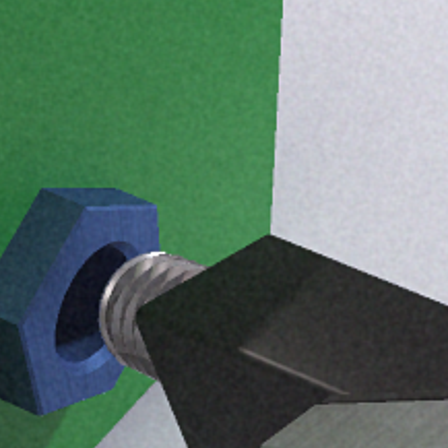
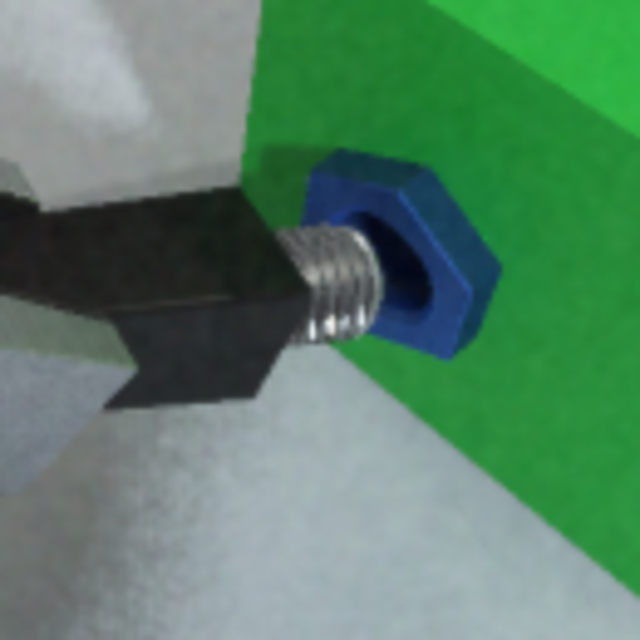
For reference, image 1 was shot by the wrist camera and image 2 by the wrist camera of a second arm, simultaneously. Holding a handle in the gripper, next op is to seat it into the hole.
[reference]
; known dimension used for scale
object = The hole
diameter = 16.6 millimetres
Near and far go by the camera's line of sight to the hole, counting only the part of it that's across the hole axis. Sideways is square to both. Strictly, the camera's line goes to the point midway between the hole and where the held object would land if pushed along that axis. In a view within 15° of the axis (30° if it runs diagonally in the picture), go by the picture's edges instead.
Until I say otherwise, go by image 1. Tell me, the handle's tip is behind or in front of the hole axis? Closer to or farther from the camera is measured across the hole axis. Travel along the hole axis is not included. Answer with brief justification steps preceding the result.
Image 1: tip at (151, 310), hole at (101, 309)
Image 2: tip at (344, 282), hole at (377, 267)
Let g be the gap along the axis, d the offset away from image 1's camera, and s the offset downward in image 1
s ≈ -2.4 mm
In image 1 it looks 5.5 mm out along the axis: 0.88 g + 0.47 d + 0.01 s = 5.5
In image 2 it looks -1.3 mm across the axis (down is positive): 0.88 d - 0.48 s = -1.3
Solving: g = 7.8 mm, d = -2.8 mm
So: in front
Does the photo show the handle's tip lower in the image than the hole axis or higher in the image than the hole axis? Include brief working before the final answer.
Tip at (151, 310), hole at (101, 309)
Gap along the axis ≈ 7.8 mm
Pushed straight in, it lands at (99, 287)
Its miss has a component of 18.5 px toward the top of the picture
Scale that way ≈ 7.55 px/mm
Offset = 18.5 / 7.55 = 2.5 mm
So: higher
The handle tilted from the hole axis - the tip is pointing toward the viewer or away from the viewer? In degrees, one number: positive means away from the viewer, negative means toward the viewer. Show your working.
If it were straight, the handle would be seen about 64° from end-on
It's seen about 36° from end-on
Its back end leans 64 - 36 = 28° toward the viewer, so its tip points away from the viewer
So: 28
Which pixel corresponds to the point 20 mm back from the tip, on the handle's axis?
(249, 352)
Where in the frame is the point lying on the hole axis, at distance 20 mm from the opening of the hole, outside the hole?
(234, 367)
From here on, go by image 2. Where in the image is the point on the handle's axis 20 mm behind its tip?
(223, 294)
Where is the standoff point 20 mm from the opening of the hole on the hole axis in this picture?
(278, 348)
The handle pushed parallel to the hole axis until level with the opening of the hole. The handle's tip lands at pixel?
(382, 250)
